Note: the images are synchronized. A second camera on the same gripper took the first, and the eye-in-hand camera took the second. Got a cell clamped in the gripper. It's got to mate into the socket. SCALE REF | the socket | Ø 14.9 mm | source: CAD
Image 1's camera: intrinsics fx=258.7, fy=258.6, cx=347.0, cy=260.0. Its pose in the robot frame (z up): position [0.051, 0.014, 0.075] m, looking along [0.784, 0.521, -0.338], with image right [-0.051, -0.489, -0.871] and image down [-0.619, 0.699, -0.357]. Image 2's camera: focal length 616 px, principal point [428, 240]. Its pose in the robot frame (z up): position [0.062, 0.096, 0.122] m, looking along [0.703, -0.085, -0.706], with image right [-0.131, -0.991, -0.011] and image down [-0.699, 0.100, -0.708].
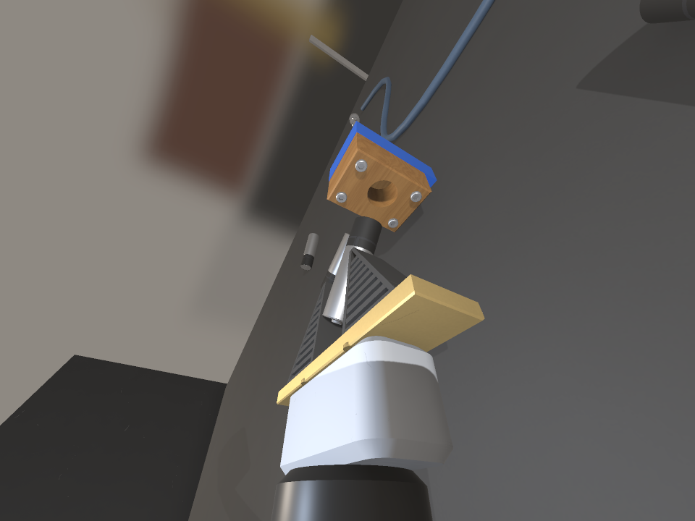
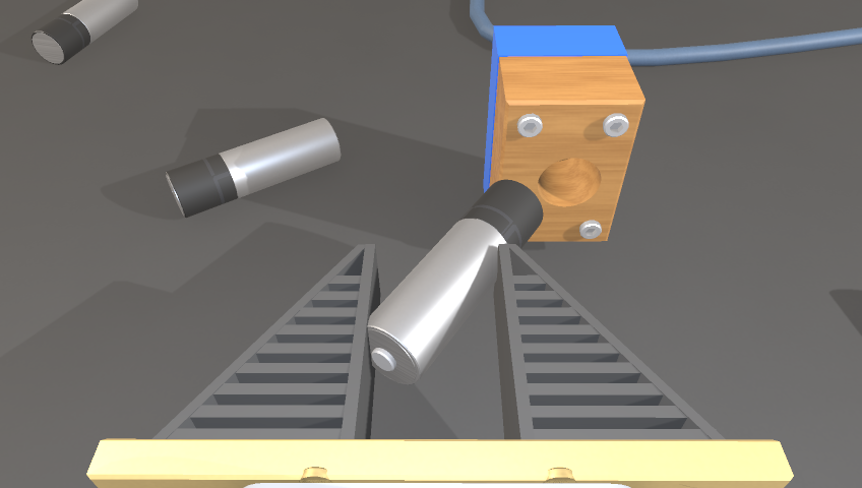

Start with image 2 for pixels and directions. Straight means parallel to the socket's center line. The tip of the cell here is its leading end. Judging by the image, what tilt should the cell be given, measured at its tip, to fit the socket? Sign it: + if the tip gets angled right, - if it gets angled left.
-31°
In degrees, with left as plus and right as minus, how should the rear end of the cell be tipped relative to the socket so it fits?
-31°
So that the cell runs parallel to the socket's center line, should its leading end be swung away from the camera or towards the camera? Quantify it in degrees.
towards, 11°
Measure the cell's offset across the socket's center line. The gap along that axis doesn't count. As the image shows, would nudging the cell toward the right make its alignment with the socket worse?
No
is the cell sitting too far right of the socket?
no
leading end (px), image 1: [368, 223]
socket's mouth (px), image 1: [382, 194]
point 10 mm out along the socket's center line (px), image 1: [384, 205]
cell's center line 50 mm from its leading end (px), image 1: [337, 320]
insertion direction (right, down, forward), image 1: [0.02, -0.71, 0.70]
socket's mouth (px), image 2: [569, 183]
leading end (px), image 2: [515, 205]
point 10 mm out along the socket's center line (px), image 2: [576, 211]
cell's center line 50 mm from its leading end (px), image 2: [386, 356]
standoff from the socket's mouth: 7.7 mm
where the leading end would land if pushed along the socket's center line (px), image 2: [512, 184]
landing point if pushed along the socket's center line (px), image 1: [367, 214]
